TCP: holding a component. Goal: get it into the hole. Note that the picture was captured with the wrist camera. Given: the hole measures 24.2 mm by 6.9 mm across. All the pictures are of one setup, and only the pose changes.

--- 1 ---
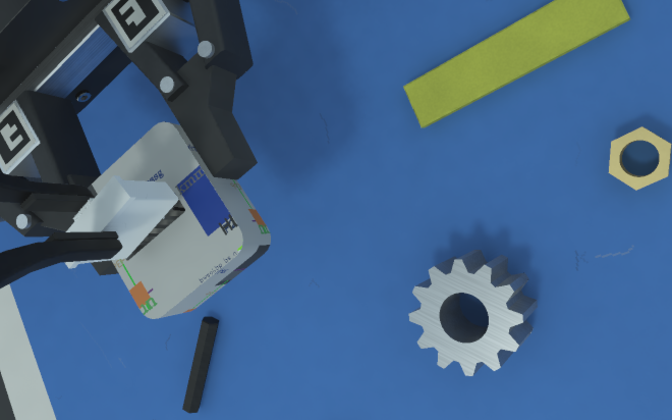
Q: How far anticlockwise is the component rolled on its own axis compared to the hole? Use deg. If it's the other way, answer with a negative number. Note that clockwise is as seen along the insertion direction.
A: 7

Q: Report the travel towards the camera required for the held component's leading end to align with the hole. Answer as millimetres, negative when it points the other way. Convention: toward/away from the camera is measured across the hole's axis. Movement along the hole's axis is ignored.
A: -2.3

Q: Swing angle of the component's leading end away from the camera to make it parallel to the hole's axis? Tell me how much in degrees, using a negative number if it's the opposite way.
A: 1

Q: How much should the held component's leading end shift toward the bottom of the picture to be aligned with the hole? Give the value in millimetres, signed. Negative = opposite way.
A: 1.6
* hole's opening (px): (150, 226)
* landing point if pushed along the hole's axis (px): (156, 220)
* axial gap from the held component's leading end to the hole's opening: 4.8 mm

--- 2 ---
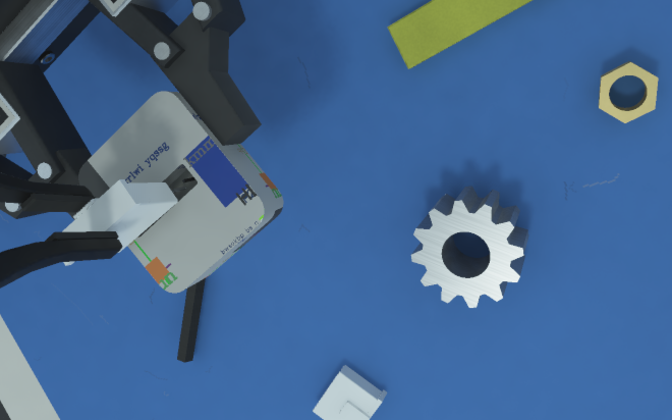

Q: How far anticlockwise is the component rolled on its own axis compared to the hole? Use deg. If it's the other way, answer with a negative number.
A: -2

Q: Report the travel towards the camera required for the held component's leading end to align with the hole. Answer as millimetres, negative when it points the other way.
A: 6.1

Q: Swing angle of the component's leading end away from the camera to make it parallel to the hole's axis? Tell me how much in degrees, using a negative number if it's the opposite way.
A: 2

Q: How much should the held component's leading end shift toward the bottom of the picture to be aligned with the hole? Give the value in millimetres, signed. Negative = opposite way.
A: -3.0
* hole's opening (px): (160, 201)
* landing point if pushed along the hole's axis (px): (144, 217)
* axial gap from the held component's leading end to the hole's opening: 1.2 mm
